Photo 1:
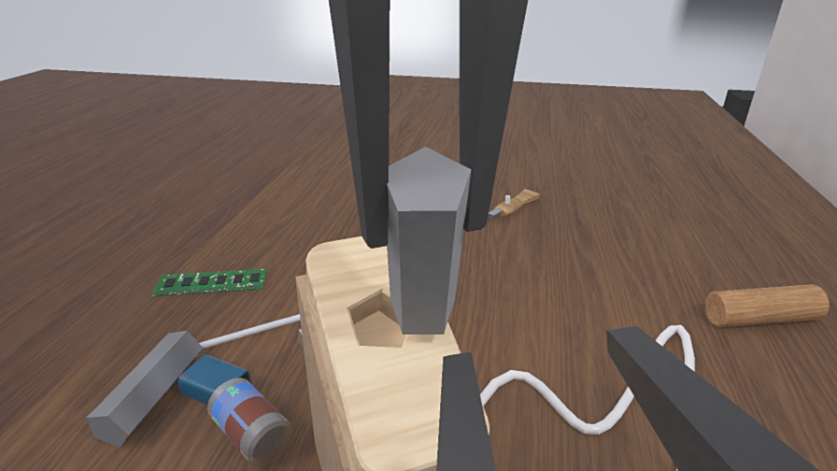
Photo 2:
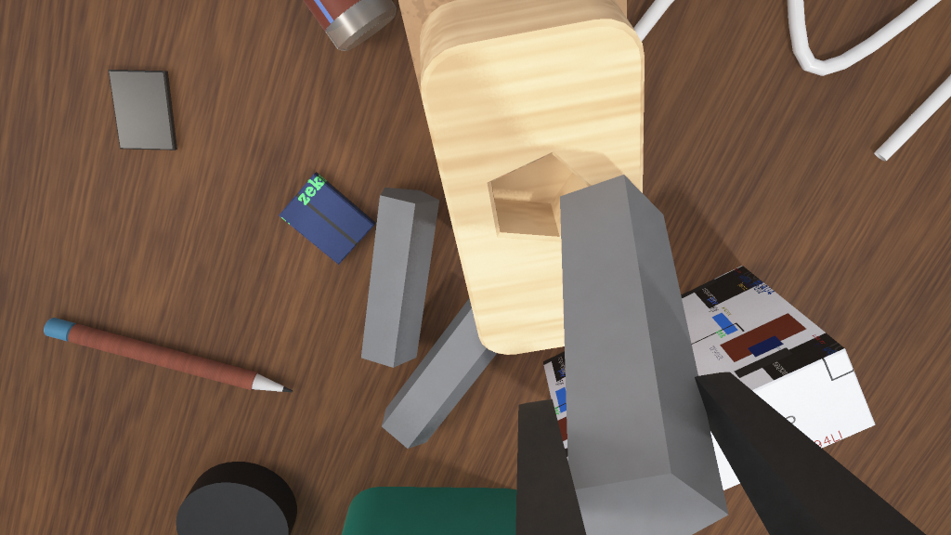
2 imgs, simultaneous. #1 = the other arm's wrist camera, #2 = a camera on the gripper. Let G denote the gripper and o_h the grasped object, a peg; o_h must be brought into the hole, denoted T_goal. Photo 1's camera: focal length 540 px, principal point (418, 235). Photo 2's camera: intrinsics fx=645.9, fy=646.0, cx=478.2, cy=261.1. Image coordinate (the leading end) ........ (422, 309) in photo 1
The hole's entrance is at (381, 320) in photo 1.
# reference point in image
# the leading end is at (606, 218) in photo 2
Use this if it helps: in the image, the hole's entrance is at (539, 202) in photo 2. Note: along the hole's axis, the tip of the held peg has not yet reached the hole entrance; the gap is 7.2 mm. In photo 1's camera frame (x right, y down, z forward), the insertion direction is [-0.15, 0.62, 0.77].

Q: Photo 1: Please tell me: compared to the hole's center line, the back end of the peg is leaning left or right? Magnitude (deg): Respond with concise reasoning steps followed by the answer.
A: Leading end at (422, 309)
50 mm back along its center line: (424, 235)
If it were straight, that would be at (446, 230)
The difference has a component of 20.2 px left
At about 3.07 px/mm, that's 20.2 / 3.07 = 6.6 mm
Its back end leans asin(6.6 / 50) = 8° that way, so its leading end points right
Answer: Left, 8°
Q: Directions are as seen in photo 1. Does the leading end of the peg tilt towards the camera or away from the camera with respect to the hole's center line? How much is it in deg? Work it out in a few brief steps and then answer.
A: Leading end at (422, 309)
50 mm back along its center line: (424, 235)
If it were straight, that would be at (446, 230)
The difference has a component of 8.9 px towards the camera
At about 2.33 px/mm, that's 8.9 / 2.33 = 3.8 mm
Its back end leans asin(3.8 / 50) = 4° that way, so its leading end points away from the camera
Answer: Away, 4°
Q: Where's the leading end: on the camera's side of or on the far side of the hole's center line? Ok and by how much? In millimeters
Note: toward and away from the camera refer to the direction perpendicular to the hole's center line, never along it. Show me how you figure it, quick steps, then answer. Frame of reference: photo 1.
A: Photo 1: leading end at (422, 309), hole at (381, 320)
Photo 2: leading end at (606, 218), hole at (539, 202)
Let g be the gap along the axis, d the offset away from photo 1's camera, and s the offset to the right in photo 1
s ≈ 14.9 mm
In photo 1 it looks 7.3 mm out along the axis: 0.5 g + 0.86 d - 0.06 s = 7.3
In photo 2 it looks 8.0 mm out along the axis: 0.61 g - 0.64 d + 0.47 s = 8.0
Solving: g = 7.2 mm, d = 5.3 mm
Answer: Far side, 5.3 mm
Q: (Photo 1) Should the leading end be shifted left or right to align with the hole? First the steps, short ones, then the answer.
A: Leading end at (422, 309), hole at (381, 320)
Gap along the axis ≈ 7.2 mm
Pushed straight in, it lands at (419, 318)
Its miss has a component of 36.6 px right
Scale that way ≈ 2.46 px/mm
Offset = 36.6 / 2.46 = 14.9 mm
Answer: Left
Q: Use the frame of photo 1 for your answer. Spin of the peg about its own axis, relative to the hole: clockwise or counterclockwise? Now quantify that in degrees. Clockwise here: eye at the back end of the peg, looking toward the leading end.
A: 0°
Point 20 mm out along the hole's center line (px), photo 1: (387, 293)
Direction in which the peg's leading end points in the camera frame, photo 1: [-0.01, 0.59, 0.81]
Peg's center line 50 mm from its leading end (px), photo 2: (625, 383)
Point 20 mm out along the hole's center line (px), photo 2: (552, 253)
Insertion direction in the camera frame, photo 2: [-0.08, -0.66, 0.75]
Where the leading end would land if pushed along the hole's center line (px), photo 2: (600, 201)
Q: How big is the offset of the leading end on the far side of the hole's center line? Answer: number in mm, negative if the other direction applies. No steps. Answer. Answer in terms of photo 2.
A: 5.7
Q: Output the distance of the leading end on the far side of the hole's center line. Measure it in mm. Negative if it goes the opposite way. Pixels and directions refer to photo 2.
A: 5.7
